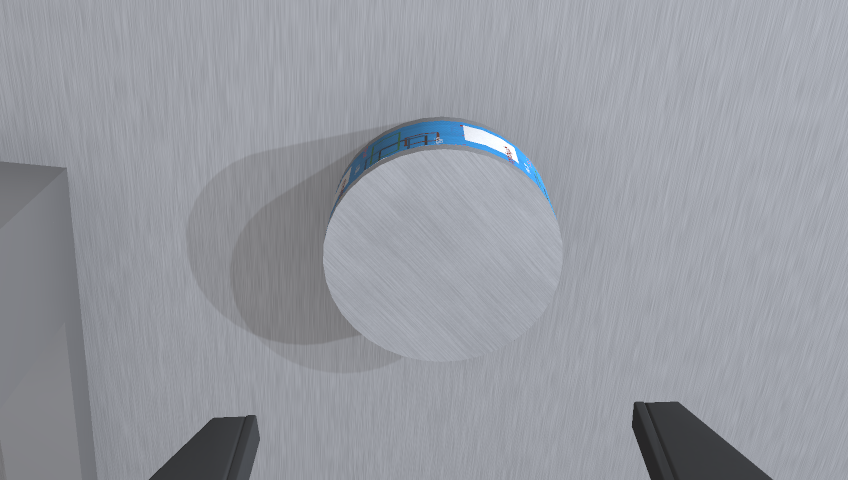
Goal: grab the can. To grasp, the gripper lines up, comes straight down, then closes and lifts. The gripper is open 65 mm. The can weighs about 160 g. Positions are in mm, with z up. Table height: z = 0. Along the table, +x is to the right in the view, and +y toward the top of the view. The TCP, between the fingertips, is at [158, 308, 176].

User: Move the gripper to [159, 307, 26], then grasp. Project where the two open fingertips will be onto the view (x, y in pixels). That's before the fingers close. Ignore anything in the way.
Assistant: [340, 140] and [531, 133]

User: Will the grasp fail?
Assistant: Yes

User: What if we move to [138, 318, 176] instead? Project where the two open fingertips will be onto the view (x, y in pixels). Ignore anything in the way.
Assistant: [134, 378] and [519, 364]

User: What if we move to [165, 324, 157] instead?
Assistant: [304, 292] and [654, 278]

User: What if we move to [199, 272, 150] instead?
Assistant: [476, 475] and [768, 465]

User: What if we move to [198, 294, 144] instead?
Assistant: [472, 382] and [772, 371]

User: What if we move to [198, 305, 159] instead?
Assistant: [480, 379] and [816, 367]

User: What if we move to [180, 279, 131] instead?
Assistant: [391, 402] and [662, 392]
